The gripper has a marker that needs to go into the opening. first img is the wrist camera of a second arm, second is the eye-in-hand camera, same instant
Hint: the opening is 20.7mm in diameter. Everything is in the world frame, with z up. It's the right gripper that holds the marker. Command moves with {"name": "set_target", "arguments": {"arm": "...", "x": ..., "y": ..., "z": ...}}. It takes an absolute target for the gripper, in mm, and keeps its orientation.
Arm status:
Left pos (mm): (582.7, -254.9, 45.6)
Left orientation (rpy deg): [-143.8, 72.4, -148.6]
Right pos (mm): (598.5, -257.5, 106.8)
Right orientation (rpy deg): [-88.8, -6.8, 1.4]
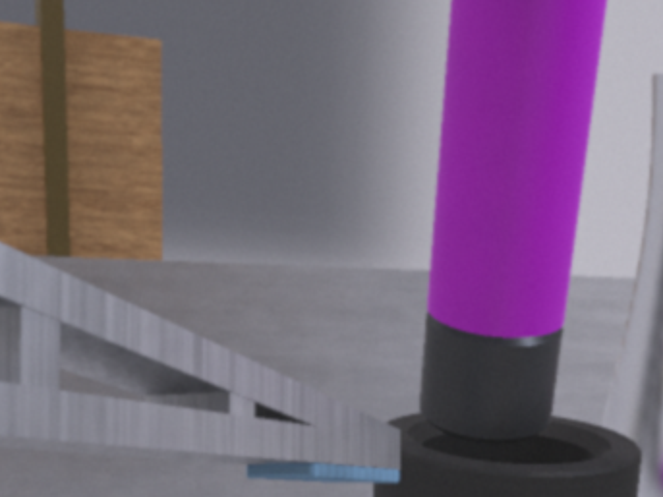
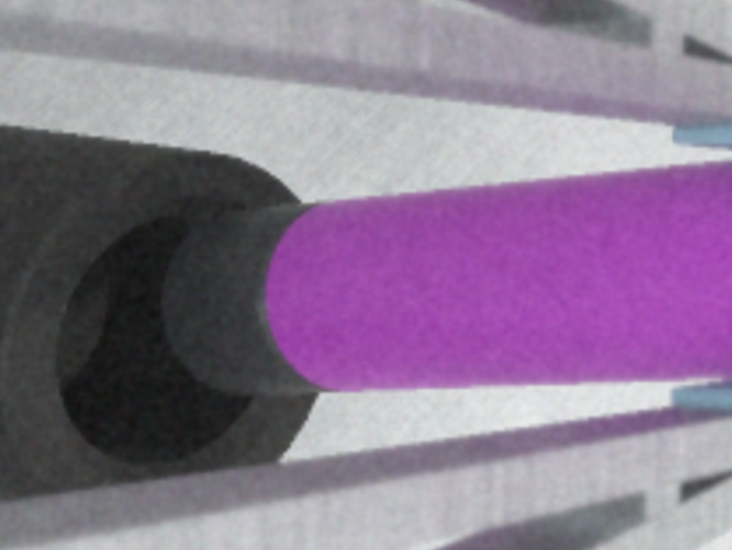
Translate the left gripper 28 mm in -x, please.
{"name": "set_target", "arguments": {"arm": "left", "x": 554.7, "y": -254.9, "z": 45.6}}
